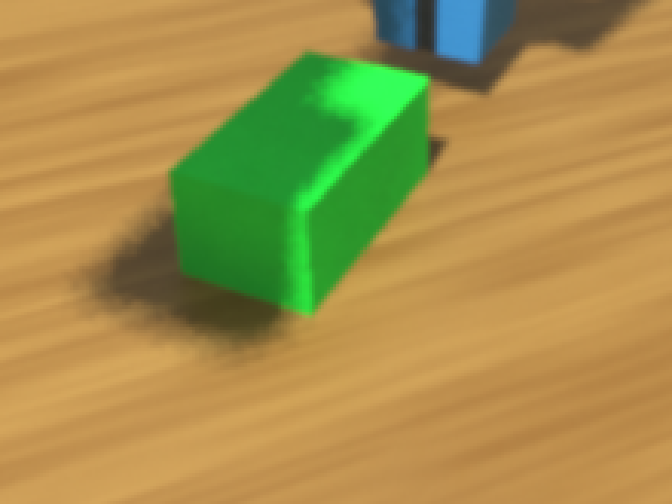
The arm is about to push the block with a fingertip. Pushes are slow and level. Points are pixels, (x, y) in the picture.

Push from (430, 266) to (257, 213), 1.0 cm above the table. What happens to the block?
It slides, and turns clockwise by about 45° (seen from above).
